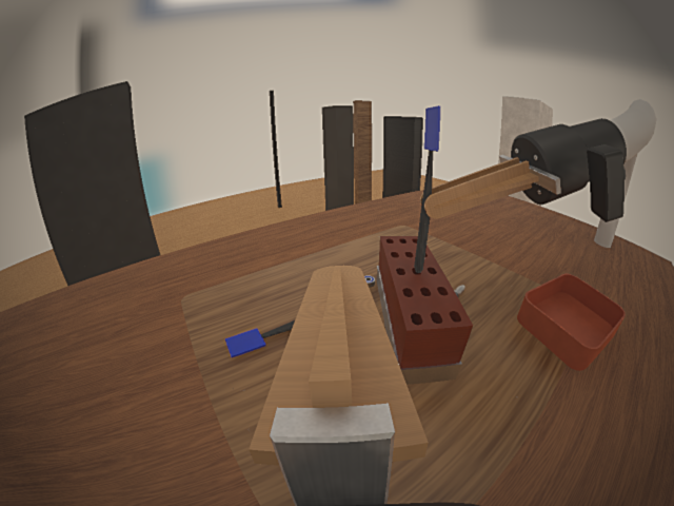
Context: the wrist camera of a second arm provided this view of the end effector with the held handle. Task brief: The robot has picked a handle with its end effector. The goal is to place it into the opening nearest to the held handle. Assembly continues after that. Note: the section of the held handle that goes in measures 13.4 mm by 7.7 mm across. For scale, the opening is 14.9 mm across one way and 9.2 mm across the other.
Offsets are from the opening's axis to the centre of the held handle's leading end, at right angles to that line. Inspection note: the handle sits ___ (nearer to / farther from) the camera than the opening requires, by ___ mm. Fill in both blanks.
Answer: Nearer to, 4.6 mm
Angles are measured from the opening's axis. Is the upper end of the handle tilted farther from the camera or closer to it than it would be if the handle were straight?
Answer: farther
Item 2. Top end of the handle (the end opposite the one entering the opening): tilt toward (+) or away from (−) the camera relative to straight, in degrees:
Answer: -3°
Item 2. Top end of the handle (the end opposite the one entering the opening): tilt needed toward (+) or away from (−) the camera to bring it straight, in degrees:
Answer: 3°
